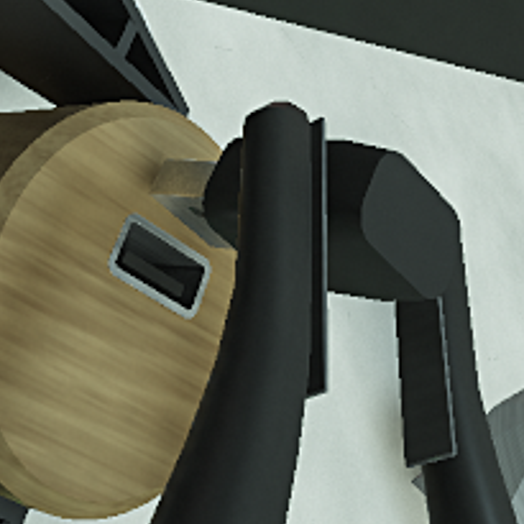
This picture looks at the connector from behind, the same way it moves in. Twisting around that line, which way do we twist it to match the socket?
Counterclockwise.
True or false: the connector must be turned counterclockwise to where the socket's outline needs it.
True
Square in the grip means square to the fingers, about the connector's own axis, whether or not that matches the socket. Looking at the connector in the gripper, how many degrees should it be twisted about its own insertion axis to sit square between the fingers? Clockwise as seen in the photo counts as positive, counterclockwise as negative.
-8°
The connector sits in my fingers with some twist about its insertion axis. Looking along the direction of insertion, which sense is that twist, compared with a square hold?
Clockwise
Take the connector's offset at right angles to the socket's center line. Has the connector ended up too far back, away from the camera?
Yes
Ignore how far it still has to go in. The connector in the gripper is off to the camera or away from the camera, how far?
Away from the camera, 2.9 mm.
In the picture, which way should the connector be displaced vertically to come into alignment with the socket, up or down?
Down
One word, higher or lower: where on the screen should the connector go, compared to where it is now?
lower
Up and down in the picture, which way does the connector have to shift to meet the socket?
Down
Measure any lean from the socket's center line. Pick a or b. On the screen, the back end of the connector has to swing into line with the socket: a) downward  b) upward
b
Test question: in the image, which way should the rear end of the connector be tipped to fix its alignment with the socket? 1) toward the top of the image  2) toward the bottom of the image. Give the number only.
1
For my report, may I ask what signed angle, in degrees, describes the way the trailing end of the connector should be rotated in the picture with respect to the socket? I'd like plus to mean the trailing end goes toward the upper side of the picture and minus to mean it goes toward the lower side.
+3°
